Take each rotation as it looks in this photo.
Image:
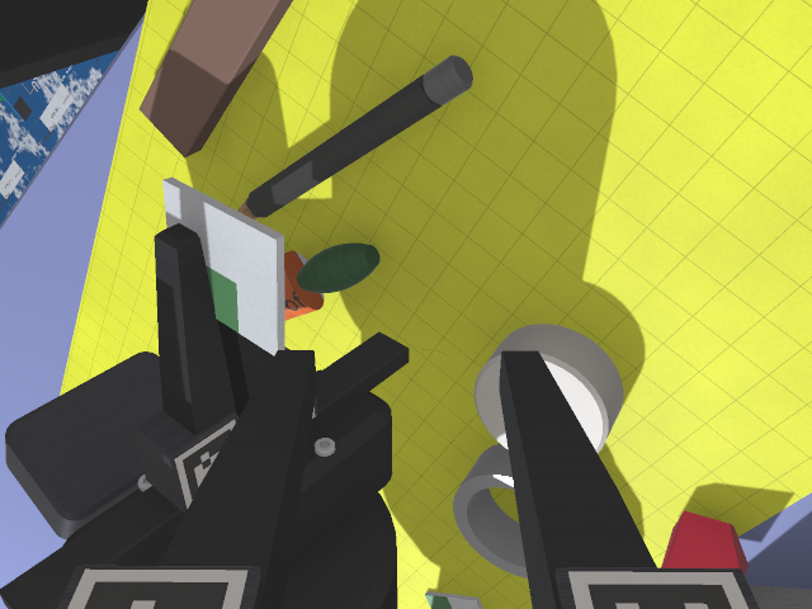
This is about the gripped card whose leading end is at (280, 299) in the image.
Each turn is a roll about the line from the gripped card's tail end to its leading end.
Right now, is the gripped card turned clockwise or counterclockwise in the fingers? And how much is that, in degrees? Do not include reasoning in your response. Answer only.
clockwise, 6°
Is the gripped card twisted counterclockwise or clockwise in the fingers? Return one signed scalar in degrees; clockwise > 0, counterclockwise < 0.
6
